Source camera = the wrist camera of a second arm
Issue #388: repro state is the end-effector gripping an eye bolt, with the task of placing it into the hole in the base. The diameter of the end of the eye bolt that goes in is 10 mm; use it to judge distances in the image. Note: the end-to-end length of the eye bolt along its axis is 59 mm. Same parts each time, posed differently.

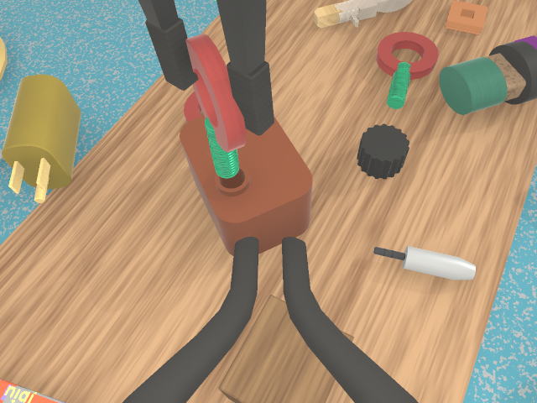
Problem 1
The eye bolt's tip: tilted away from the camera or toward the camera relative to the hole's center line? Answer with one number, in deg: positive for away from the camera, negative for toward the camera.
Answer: 2

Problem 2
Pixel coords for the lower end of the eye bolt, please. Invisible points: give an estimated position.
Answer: (227, 168)

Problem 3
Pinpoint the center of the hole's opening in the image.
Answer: (231, 177)

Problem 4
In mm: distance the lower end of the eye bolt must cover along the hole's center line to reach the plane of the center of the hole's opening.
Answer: 8.8 mm

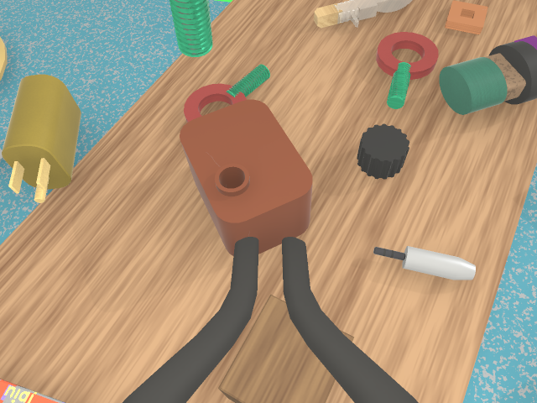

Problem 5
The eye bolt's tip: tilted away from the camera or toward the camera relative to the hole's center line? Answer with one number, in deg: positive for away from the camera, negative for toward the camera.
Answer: 4

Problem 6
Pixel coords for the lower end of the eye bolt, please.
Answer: (195, 45)

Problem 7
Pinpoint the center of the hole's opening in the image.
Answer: (231, 177)

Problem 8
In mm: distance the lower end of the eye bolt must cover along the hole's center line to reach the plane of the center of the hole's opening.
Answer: 68.4 mm

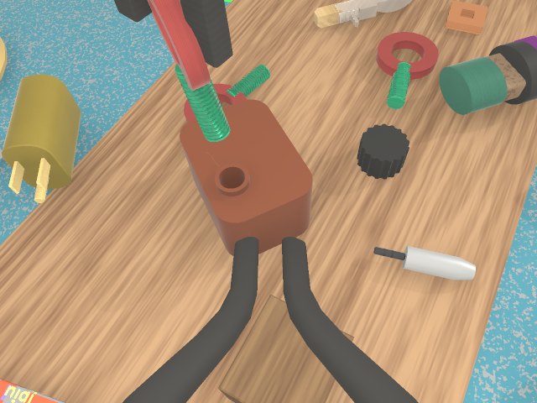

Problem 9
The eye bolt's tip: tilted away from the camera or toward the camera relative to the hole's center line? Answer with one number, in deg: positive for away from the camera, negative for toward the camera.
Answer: -11

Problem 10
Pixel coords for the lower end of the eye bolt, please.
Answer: (217, 133)

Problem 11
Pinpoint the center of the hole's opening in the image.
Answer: (231, 177)

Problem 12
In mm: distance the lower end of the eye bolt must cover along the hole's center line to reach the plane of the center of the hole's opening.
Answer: 26.8 mm

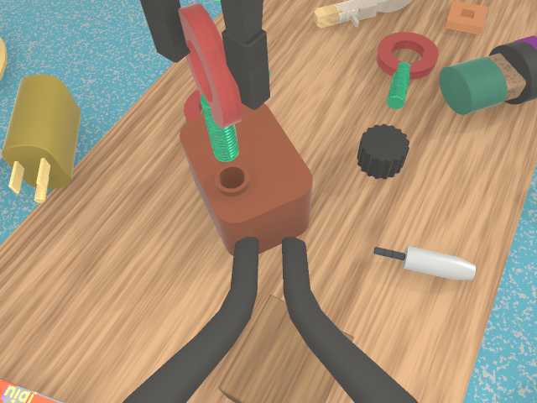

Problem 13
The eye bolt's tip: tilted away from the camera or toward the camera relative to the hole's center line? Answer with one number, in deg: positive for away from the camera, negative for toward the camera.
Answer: 0

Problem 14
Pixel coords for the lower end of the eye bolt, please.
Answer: (226, 152)

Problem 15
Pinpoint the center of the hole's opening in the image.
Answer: (231, 177)

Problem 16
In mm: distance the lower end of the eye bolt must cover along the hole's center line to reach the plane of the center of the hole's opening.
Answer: 17.1 mm

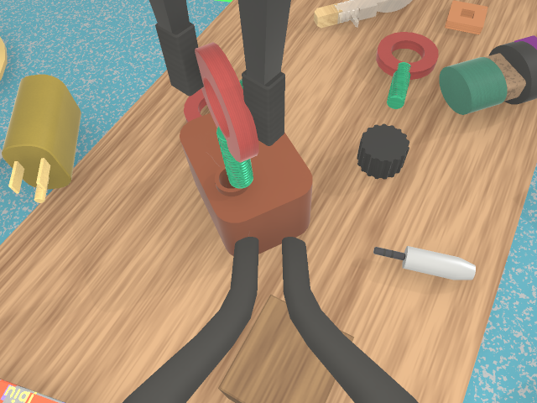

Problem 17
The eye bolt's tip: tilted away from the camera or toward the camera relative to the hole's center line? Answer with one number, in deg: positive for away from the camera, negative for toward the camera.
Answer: 0

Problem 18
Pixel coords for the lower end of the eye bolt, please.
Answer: (241, 178)

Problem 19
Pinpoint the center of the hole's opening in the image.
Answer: (231, 177)

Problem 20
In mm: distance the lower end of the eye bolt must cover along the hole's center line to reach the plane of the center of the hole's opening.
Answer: 9.2 mm

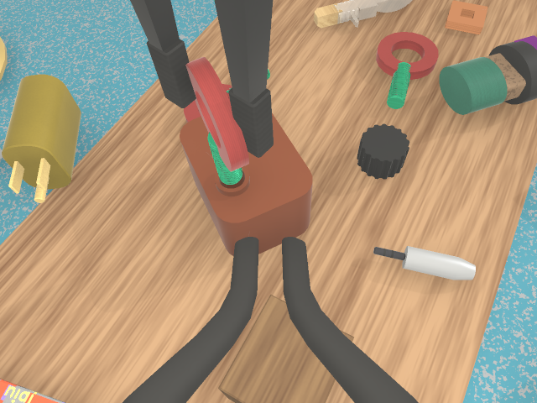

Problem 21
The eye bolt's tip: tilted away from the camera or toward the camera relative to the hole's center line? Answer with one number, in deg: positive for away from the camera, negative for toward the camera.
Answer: 8

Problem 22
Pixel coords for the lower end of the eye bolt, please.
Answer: (230, 174)

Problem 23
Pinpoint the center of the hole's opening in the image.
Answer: (231, 177)

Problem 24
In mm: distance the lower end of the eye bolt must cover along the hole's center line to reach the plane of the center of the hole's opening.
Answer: 4.8 mm

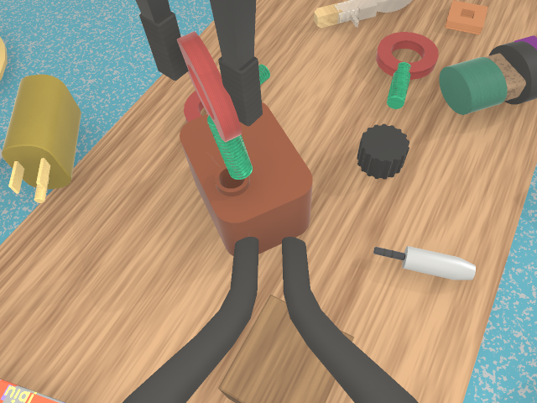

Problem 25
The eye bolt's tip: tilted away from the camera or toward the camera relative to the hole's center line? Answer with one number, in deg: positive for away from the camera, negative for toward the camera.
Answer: -9

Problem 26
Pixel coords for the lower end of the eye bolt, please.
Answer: (241, 171)

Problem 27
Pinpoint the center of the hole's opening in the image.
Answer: (231, 177)

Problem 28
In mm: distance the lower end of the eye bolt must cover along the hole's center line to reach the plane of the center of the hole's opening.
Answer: 5.6 mm

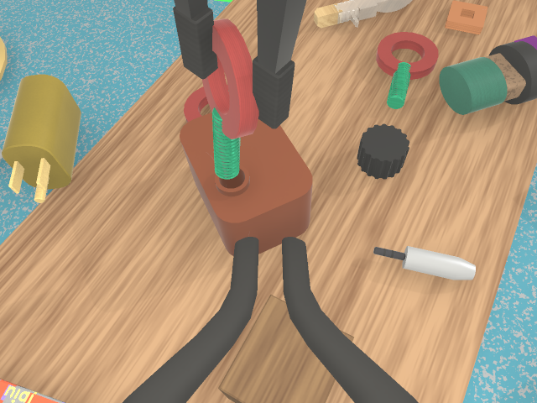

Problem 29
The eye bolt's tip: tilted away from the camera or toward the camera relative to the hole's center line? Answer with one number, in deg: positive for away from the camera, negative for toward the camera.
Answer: -6

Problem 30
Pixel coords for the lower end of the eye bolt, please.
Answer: (227, 170)

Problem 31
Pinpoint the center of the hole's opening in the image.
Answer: (231, 177)

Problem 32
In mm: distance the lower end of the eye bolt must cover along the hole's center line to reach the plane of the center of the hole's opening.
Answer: 11.5 mm
